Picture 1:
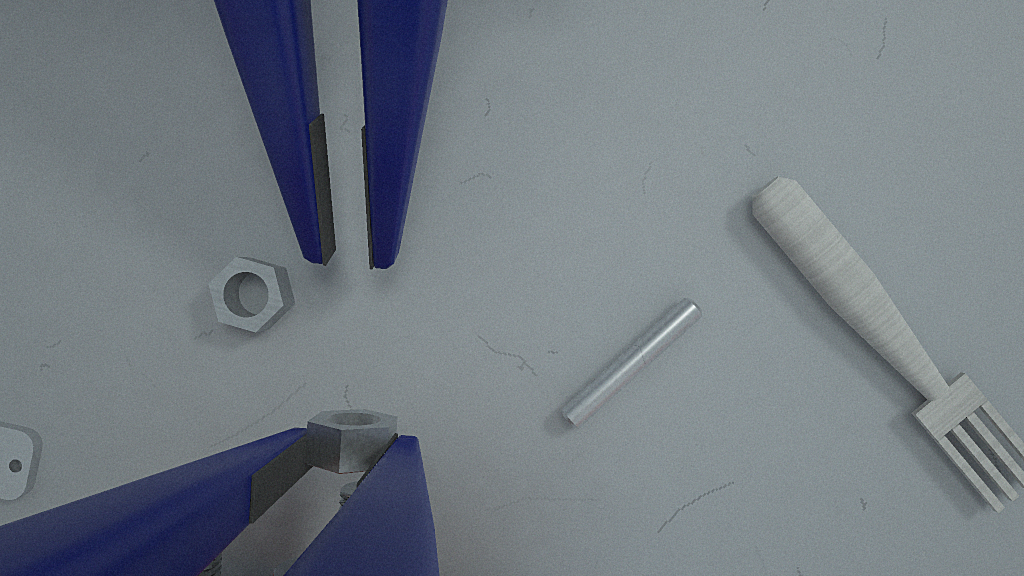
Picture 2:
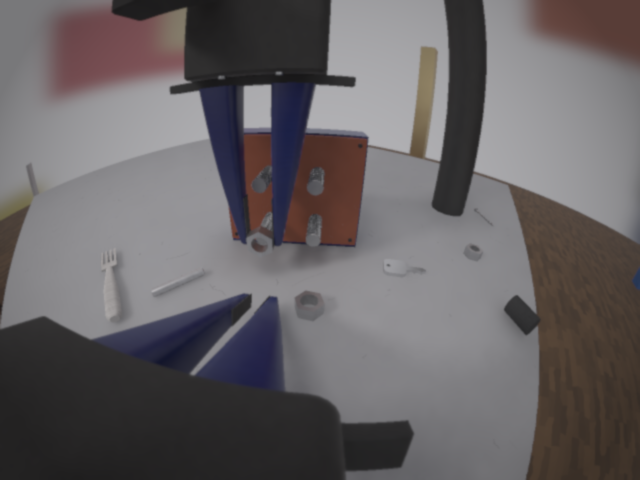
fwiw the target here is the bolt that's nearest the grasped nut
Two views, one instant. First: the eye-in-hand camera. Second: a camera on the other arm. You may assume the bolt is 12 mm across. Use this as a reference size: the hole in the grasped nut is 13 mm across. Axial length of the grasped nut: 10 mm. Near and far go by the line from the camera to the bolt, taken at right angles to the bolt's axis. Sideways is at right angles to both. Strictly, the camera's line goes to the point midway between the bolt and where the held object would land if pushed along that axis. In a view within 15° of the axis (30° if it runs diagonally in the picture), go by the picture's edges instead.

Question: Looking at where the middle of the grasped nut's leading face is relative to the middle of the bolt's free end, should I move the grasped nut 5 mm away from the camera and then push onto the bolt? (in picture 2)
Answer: Yes. It's already straight, so go ahead.
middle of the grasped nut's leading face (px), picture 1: (351, 460)
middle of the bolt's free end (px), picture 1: (363, 488)
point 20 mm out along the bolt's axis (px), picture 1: (368, 409)
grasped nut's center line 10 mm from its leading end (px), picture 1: (354, 419)
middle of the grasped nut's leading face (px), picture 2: (262, 238)
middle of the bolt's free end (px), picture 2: (262, 237)
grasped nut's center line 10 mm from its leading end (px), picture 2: (259, 245)
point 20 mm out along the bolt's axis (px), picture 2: (256, 251)
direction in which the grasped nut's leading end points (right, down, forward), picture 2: [0.03, -0.51, 0.86]
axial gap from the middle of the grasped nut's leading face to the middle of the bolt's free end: 8 mm
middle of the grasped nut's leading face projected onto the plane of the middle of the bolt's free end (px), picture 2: (264, 232)
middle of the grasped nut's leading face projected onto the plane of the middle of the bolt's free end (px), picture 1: (349, 494)
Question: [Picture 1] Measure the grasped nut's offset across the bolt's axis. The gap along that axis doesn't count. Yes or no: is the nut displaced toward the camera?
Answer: Yes
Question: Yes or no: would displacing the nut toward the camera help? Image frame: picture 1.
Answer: No
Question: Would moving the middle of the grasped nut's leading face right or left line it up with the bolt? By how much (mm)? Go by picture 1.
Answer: 3 mm right
